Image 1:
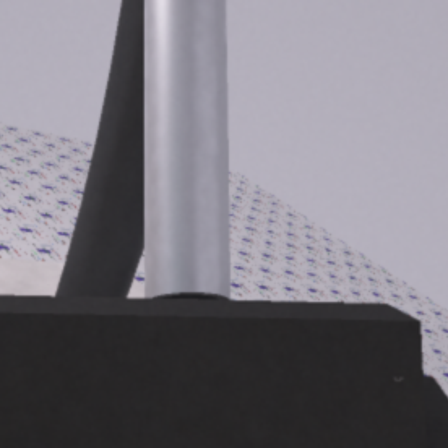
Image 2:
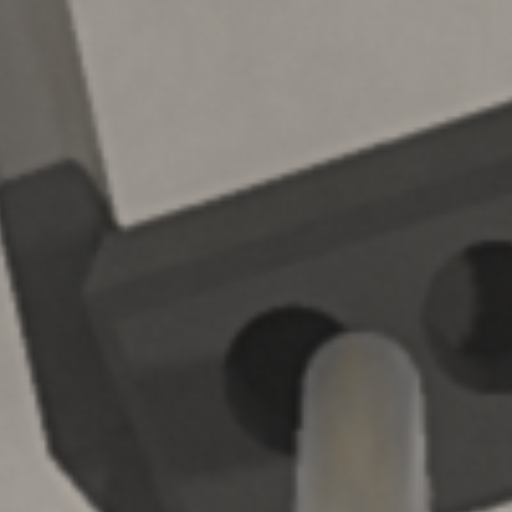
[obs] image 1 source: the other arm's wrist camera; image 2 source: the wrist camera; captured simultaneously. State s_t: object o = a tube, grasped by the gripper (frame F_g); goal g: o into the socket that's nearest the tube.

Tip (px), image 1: (187, 302)
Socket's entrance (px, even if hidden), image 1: (237, 319)
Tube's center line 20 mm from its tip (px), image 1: (186, 144)
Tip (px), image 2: (362, 392)
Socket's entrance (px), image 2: (296, 382)
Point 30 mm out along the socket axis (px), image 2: (287, 502)
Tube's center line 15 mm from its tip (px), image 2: (362, 451)
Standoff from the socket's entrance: 2 mm
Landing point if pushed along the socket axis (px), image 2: (362, 384)
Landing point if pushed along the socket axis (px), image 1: (187, 321)

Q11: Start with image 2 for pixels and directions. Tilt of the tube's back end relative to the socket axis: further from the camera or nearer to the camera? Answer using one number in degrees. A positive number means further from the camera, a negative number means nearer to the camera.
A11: 1

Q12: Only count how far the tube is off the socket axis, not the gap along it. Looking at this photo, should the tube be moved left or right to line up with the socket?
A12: It should be moved left.

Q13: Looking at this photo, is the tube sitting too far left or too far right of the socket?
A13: It's sitting too far right.
